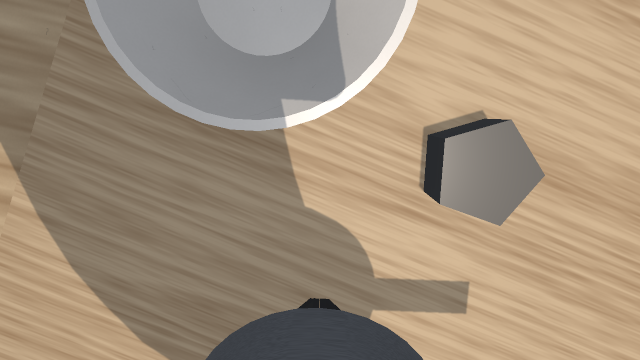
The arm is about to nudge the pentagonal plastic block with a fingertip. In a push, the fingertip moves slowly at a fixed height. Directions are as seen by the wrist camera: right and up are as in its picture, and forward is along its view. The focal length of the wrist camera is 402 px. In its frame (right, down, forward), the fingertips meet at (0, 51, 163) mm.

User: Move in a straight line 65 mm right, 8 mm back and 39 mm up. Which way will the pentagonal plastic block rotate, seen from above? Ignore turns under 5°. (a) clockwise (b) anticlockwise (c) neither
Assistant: b
